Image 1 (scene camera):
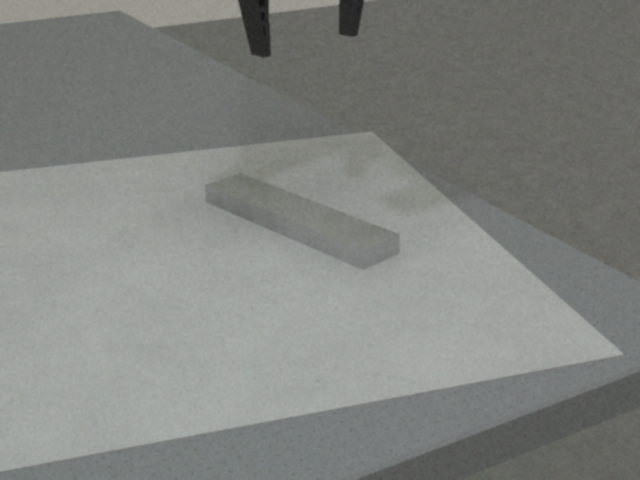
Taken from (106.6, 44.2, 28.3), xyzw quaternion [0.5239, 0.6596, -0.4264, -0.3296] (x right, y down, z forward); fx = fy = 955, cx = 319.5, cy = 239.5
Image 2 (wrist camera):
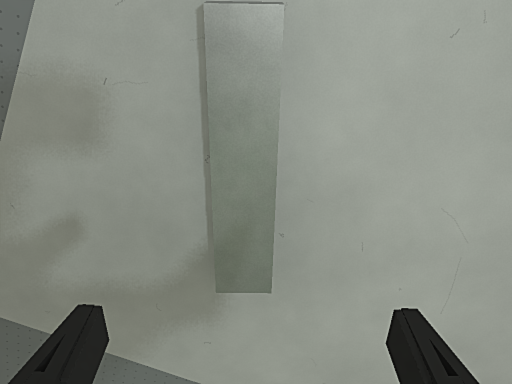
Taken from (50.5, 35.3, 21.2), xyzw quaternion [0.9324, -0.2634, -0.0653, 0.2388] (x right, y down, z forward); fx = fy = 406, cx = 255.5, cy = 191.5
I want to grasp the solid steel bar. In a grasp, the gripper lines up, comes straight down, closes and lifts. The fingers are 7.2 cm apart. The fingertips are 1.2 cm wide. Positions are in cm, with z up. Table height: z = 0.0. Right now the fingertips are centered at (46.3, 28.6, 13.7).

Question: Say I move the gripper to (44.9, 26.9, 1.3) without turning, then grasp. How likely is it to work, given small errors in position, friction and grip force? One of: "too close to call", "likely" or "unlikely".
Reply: too close to call
